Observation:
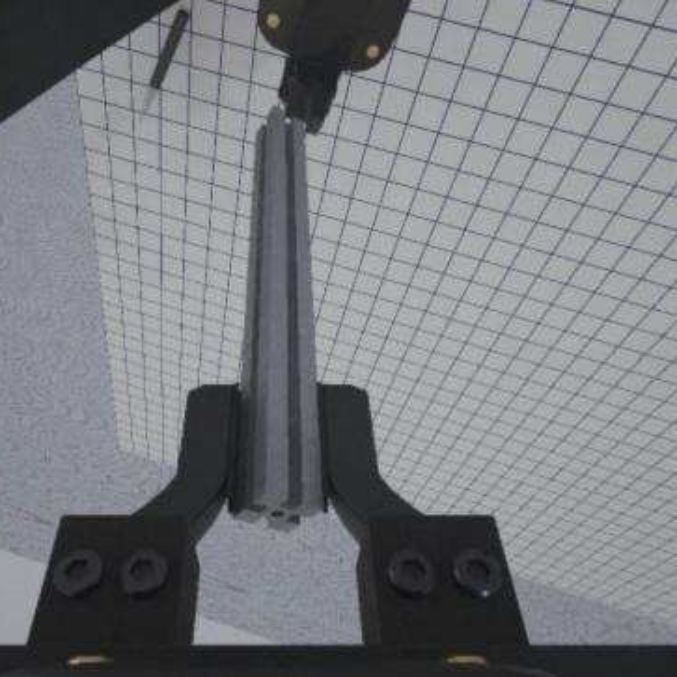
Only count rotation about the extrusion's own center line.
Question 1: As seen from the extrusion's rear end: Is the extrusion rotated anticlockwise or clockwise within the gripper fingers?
clockwise

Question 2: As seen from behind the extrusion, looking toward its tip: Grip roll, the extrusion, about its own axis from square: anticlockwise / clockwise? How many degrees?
32 deg clockwise

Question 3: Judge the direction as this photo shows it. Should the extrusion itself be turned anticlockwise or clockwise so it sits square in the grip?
anticlockwise

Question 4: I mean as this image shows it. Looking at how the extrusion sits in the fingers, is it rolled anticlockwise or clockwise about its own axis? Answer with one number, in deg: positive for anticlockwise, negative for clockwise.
-32
